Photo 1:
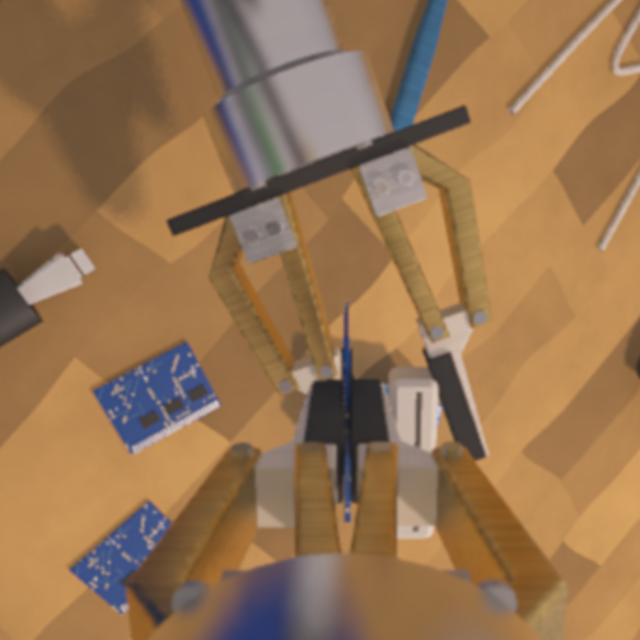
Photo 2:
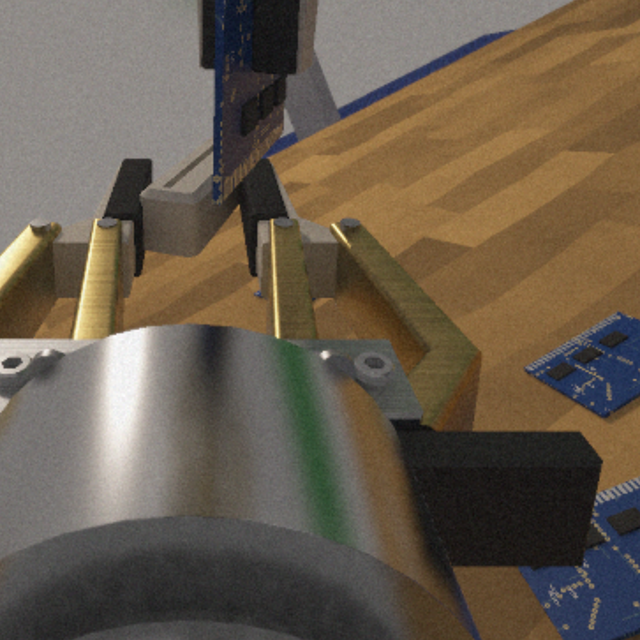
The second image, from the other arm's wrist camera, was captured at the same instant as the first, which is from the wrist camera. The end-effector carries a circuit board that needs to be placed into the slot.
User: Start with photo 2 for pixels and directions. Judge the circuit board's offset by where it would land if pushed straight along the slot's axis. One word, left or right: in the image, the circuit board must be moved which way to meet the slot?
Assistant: left

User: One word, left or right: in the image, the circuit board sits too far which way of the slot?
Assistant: right

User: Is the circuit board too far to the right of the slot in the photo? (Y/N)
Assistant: Y

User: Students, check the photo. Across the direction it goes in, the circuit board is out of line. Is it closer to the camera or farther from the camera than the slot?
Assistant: Closer
